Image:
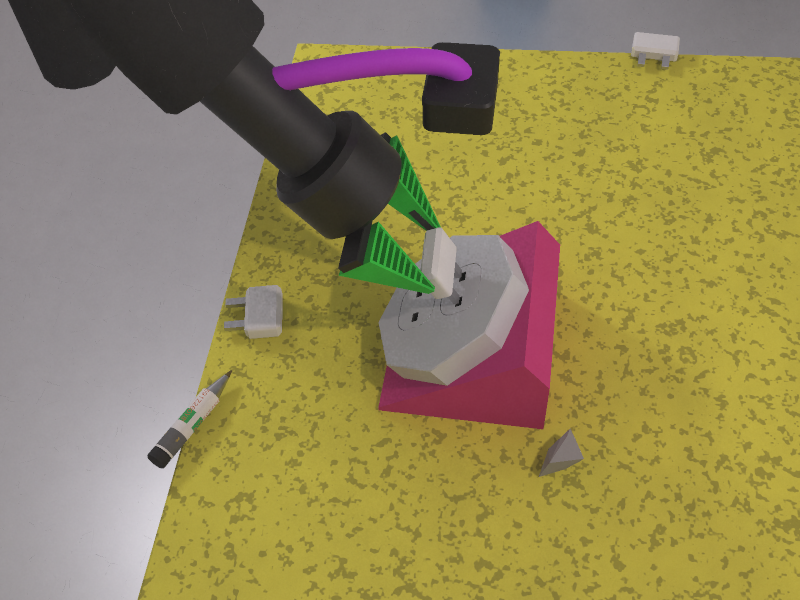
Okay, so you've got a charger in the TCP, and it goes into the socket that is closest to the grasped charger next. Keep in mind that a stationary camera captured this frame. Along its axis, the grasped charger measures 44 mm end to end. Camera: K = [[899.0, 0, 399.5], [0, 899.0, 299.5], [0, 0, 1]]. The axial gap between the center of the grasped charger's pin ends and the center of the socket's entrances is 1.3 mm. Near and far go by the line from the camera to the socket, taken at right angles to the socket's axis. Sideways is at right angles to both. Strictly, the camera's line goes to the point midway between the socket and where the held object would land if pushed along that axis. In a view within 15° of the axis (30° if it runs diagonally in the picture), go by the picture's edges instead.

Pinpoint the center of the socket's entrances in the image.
(460, 289)
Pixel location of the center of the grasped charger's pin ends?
(458, 287)
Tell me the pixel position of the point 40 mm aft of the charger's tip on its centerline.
(431, 254)
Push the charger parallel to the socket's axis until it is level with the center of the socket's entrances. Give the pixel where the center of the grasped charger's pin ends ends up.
(459, 288)
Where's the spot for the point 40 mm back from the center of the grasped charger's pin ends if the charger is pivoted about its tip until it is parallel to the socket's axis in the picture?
(422, 254)
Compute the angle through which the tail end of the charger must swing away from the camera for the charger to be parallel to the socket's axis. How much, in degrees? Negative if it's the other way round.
10
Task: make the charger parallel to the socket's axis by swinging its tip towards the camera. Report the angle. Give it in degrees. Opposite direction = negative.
10
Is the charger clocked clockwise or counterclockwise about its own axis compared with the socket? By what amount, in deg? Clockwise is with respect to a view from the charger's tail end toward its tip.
counterclockwise, 1 degree
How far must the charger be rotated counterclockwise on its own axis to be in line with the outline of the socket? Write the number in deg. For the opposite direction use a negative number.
-1
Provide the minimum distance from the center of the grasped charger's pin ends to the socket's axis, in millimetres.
2 mm
